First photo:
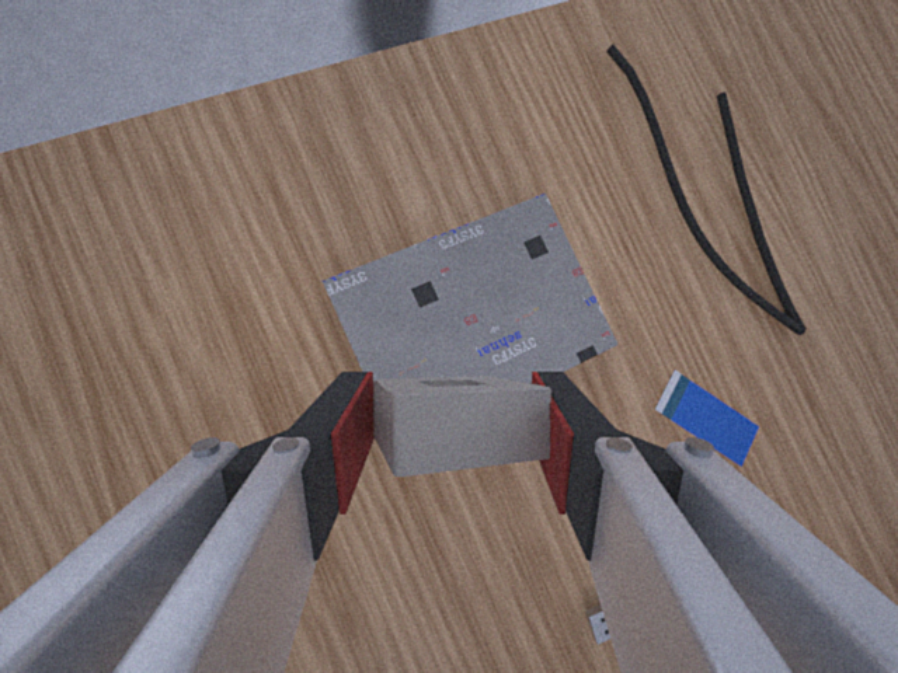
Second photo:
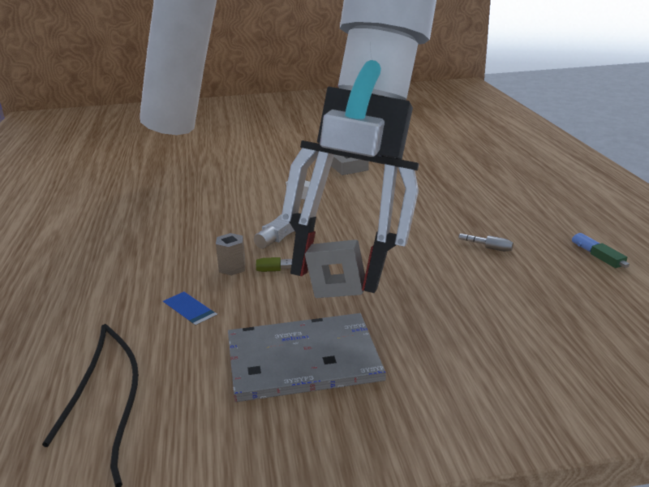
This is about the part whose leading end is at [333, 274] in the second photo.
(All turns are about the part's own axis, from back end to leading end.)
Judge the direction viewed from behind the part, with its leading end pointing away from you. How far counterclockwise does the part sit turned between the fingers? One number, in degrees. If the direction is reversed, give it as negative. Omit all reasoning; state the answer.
-19
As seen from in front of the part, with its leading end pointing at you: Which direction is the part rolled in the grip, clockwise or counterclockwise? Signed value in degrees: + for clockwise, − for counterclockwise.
-19
